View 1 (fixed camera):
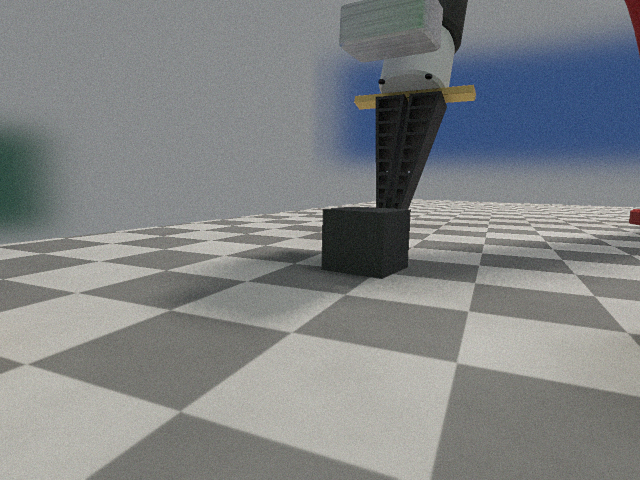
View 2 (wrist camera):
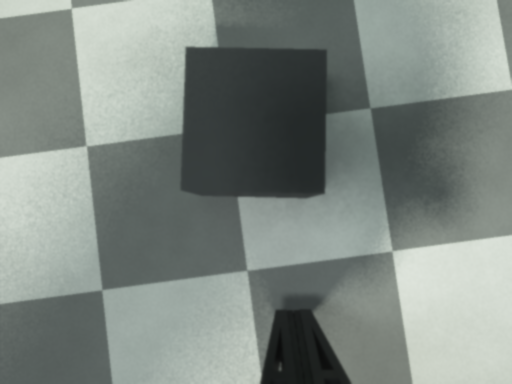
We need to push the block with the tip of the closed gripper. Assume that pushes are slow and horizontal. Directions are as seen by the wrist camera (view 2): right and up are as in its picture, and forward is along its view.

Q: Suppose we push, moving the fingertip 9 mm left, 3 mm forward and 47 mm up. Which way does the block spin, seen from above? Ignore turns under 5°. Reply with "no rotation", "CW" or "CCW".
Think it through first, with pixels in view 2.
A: The push goes from [292, 326] to [261, 172].
In view 2, it goes mostly up.
The center of mass is at [255, 133]. Projected to the push's height, it's at [255, 138].
The push's line passes through the center of mass.
Pushing up, through the center of mass, slides it with almost no turn.
Answer: no rotation

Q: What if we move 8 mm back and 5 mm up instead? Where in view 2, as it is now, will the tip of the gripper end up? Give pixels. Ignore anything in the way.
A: [295, 317]
